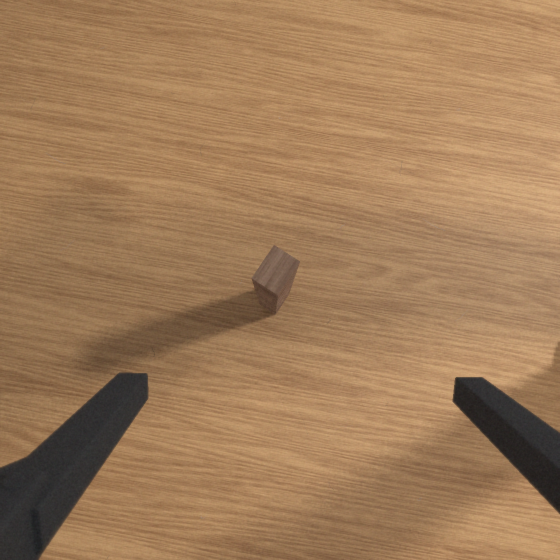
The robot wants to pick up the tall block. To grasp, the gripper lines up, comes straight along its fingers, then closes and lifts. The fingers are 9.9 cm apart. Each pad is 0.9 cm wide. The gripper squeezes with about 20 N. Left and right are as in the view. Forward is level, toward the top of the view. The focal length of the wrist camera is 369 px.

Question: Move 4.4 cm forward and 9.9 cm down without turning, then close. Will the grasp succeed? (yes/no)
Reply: yes
